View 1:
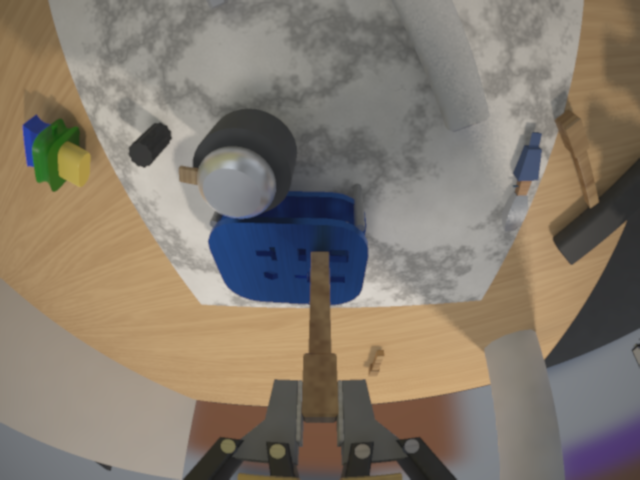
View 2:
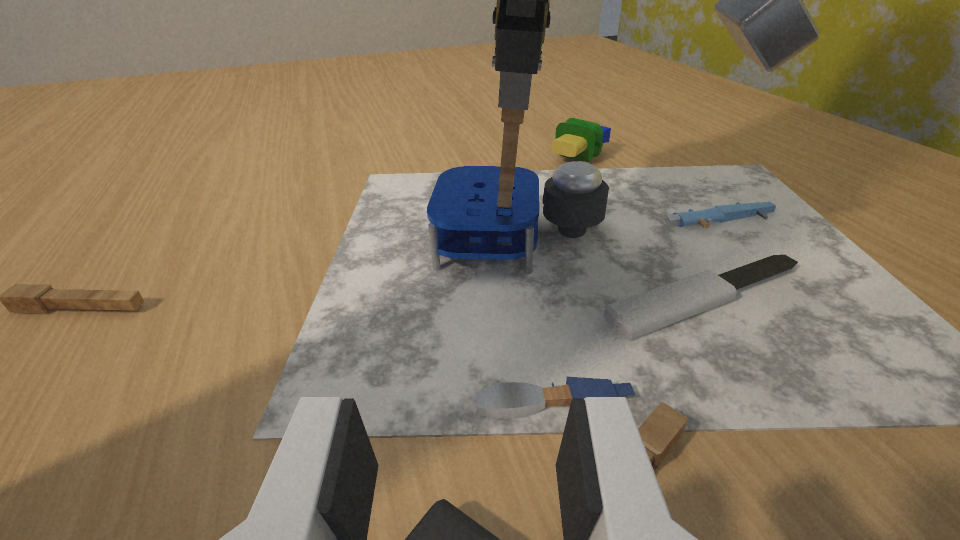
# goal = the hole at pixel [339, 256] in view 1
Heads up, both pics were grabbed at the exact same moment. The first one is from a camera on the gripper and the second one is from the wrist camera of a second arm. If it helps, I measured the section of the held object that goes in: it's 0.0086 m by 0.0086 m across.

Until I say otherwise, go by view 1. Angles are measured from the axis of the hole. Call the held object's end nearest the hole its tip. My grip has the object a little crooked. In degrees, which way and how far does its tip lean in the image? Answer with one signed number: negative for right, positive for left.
3°

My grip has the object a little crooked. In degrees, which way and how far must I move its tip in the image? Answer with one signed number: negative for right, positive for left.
-3°

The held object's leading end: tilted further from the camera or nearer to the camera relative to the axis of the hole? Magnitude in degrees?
Further, 5°
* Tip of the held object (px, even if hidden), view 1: (320, 257)
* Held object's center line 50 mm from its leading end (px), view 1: (320, 348)
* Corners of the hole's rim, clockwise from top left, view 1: (329, 249), (349, 250), (348, 262), (329, 262)
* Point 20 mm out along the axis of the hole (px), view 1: (338, 290)
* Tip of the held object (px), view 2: (504, 204)
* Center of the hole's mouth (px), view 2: (504, 212)
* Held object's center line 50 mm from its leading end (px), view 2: (511, 126)
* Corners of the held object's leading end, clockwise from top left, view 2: (498, 200), (510, 201), (510, 207), (497, 206)
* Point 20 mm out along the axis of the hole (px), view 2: (504, 182)
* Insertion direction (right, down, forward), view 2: [0.02, 0.82, 0.58]
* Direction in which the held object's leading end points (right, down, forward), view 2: [-0.05, 0.78, 0.63]
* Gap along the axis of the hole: 0.07 cm
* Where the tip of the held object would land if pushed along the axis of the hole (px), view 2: (504, 205)
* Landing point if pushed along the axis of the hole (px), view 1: (320, 256)

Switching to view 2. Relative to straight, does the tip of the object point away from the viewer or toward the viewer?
away

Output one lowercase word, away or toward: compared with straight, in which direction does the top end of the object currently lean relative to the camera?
toward
